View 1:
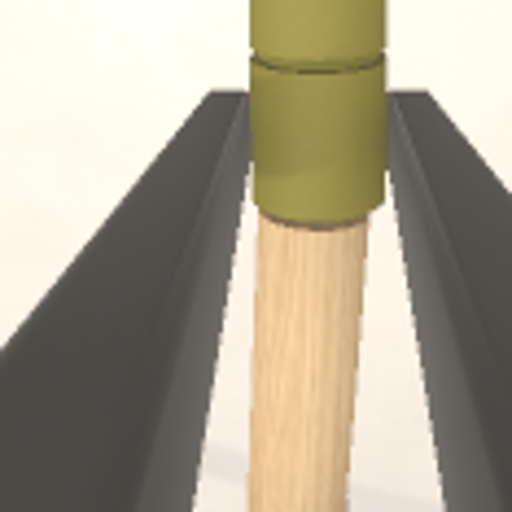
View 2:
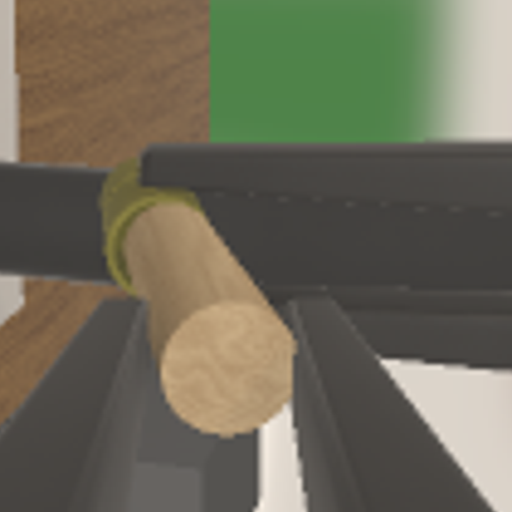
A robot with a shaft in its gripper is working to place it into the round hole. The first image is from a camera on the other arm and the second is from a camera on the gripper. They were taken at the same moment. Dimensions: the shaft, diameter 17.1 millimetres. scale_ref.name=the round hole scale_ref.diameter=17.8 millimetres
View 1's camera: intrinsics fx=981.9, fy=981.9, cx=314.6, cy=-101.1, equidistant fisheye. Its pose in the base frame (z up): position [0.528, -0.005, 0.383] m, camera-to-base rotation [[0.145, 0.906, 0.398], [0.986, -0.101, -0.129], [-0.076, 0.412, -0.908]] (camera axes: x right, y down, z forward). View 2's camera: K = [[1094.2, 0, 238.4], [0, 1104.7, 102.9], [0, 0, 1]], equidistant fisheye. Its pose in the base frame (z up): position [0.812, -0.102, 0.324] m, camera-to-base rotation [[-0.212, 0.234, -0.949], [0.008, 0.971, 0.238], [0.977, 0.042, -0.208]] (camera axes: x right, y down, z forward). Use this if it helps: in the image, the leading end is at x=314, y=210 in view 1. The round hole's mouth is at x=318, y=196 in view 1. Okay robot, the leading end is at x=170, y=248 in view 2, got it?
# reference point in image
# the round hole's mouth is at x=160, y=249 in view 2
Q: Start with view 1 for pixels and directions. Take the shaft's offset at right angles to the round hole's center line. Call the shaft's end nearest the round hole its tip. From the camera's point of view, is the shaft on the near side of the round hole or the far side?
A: The near side.

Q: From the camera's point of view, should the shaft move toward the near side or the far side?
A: Toward the far side.

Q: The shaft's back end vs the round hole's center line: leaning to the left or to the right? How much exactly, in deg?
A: Left, 3°

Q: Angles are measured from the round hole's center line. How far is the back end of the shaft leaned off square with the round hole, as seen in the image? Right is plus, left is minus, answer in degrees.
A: -3°

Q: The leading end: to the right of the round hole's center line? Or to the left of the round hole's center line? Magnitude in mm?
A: Left, 0.7 mm

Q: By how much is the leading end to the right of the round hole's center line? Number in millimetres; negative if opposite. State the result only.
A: -0.7
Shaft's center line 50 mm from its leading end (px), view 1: x=298, y=471
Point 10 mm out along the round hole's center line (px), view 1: x=318, y=254
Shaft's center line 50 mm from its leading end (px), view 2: x=206, y=321
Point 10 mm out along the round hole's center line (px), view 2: x=165, y=264
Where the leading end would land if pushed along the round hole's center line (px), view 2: x=169, y=246
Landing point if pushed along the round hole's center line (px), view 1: x=314, y=199
